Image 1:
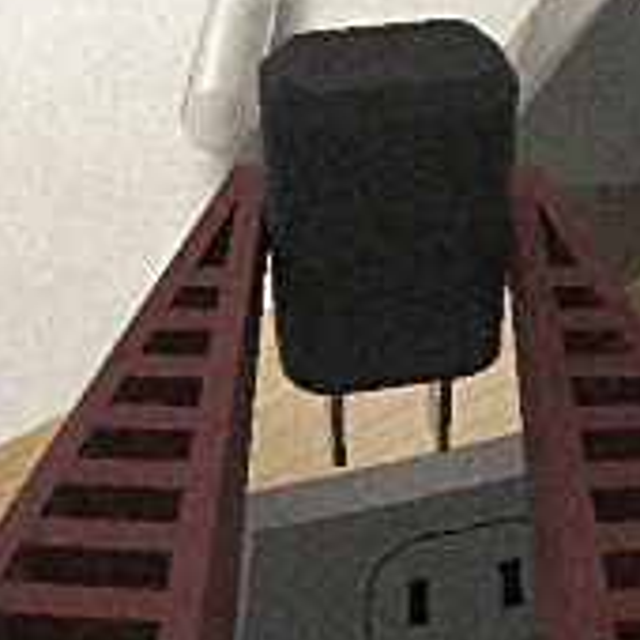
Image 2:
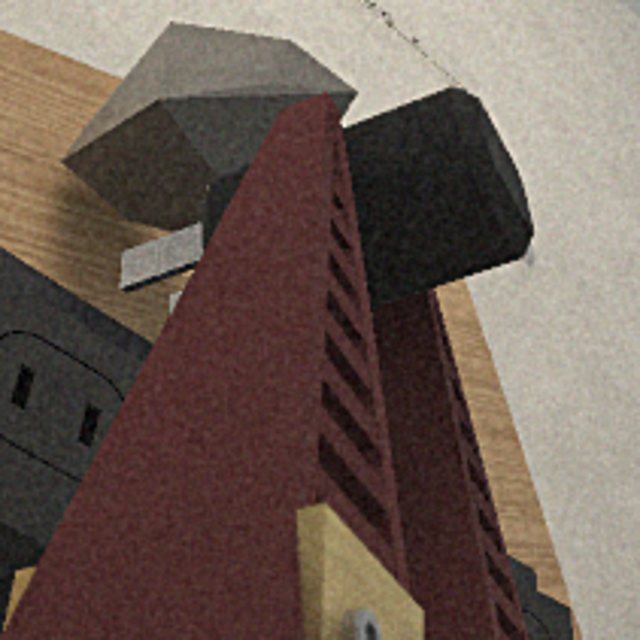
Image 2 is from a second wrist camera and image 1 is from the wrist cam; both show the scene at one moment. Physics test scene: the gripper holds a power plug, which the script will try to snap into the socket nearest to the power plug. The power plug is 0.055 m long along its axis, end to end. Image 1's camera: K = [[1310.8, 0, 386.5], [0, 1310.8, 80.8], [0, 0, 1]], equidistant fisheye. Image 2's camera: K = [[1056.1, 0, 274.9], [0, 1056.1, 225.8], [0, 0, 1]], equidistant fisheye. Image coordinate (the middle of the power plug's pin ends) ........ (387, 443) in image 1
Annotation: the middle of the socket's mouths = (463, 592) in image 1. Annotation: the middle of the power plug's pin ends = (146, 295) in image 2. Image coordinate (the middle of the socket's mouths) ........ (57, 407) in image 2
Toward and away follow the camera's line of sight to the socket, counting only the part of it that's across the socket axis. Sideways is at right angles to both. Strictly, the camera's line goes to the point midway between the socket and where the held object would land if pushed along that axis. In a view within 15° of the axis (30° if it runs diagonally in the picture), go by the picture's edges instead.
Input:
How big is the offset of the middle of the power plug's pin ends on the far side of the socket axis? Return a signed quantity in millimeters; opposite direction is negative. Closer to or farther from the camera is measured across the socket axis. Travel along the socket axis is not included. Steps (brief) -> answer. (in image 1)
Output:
Image 1: tip at (387, 443), socket at (463, 592)
Image 2: tip at (146, 295), socket at (57, 407)
Let g be the gap along the axis, d the offset away from image 1's camera, and s the offset to the right in image 1
s ≈ 1.1 mm
In image 1 it looks 20.7 mm out along the axis: 0.62 g + 0.78 d = 20.7
In image 2 it looks -4.8 mm across the axis (down is positive): -0.78 d + 0.62 s = -4.8
Solving: g = 24.5 mm, d = 7.0 mm
=> 7.0
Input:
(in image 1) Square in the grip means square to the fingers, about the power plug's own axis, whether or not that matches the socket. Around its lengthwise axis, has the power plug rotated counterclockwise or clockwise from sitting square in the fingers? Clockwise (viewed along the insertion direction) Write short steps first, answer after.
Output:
Across its tip, its midline runs from (329, 451) to (443, 434)
Square in the fingers, that would run from (328, 442) to (445, 442)
So it's rolled about 11° counterclockwise
=> Counterclockwise
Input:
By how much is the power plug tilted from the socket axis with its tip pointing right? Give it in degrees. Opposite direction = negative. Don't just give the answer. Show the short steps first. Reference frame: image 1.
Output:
Tip at (387, 443)
50 mm back along its center line: (387, 98)
If it were straight, that would be at (212, 127)
The difference has a component of 165.1 px right
At about 10.01 px/mm, that's 165.1 / 10.01 = 16.5 mm
Its rear end leans asin(16.5 / 50) = 19° that way, so its tip points left
=> -19
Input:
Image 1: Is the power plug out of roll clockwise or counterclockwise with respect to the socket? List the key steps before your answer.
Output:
Across its tip, its midline runs from (329, 451) to (443, 434)
Matched to the socket, that would run from (329, 441) to (445, 443)
So it's rolled about 12° counterclockwise
=> Counterclockwise
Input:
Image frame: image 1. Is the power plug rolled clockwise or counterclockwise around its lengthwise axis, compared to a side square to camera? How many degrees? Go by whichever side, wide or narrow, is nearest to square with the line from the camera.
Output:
Counterclockwise, 11°
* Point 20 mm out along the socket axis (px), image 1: (412, 505)
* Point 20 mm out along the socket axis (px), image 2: (130, 349)
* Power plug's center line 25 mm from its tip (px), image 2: (299, 241)
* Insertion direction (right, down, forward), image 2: [-0.66, 0.53, 0.54]
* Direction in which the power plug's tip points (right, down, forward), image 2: [-0.88, 0.32, 0.35]
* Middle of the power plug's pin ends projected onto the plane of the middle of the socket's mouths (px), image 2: (58, 368)
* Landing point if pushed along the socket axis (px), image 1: (450, 553)
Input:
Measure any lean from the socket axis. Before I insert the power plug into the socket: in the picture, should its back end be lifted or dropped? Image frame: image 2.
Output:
Lifted
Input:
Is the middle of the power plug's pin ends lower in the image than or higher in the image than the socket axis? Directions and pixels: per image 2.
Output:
Higher
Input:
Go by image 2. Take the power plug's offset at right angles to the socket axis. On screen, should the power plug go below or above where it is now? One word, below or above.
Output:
below
